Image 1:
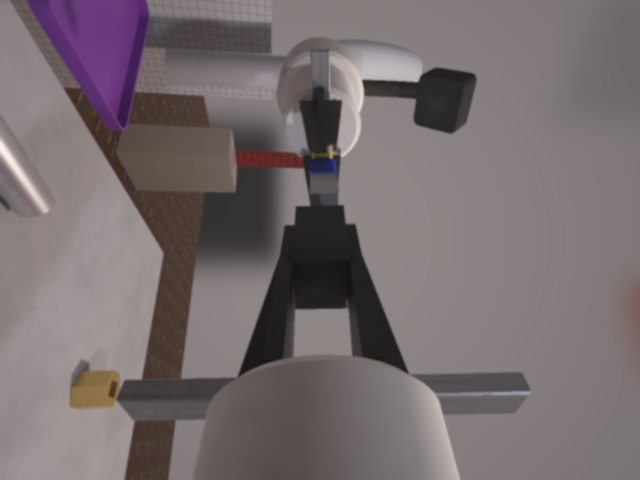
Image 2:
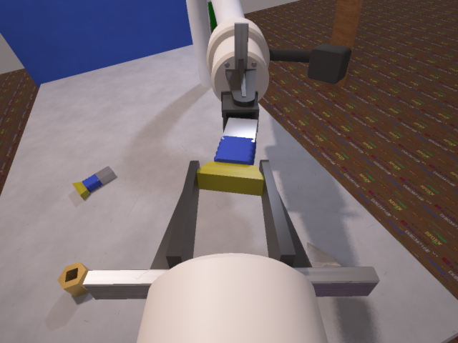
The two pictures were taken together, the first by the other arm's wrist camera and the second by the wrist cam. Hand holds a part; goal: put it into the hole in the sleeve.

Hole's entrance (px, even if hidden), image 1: (320, 231)
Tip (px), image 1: (324, 213)
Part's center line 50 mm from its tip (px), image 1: (322, 175)
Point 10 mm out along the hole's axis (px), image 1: (319, 217)
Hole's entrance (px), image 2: (240, 121)
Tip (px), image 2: (243, 126)
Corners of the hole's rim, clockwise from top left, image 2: (226, 113), (255, 112), (254, 129), (226, 129)
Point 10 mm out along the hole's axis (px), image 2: (241, 128)
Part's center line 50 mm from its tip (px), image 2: (231, 171)
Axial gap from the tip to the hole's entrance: 10.9 mm
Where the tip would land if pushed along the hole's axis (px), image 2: (242, 118)
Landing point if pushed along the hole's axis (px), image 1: (325, 228)

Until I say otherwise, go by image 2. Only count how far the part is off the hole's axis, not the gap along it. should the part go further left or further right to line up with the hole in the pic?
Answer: further left

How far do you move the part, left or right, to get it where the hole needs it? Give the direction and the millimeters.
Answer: 1.4 mm left

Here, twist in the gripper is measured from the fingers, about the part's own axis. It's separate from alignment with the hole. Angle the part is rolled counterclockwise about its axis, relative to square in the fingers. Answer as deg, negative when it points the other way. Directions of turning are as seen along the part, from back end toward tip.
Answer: 0.0

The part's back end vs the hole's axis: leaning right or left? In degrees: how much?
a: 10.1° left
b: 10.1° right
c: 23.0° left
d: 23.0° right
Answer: a

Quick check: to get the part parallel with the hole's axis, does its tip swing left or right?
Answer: Left

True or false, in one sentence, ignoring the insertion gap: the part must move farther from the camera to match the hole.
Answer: True, it must move farther from the camera.

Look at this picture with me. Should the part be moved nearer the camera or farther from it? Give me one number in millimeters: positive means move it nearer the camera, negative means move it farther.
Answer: -2.1 mm

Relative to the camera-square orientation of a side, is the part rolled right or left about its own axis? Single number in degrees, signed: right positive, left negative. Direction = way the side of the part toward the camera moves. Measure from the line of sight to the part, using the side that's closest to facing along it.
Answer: -10.6

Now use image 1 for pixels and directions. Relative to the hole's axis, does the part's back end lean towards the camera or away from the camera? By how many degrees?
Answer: Away, 10.1°

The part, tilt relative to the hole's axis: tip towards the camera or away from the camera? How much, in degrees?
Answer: Towards, 10.1°
